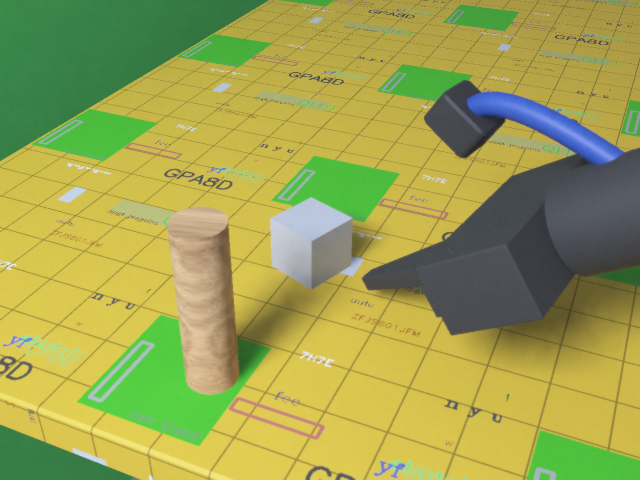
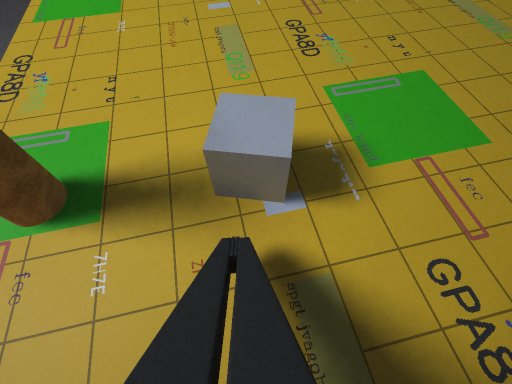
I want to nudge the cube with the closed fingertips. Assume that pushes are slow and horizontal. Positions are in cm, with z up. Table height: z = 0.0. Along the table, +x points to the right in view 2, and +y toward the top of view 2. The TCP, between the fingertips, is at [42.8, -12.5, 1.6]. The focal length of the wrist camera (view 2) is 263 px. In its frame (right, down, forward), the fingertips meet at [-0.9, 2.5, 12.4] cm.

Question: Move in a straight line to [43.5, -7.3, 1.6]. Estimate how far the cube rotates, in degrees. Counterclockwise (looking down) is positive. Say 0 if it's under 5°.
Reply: 0
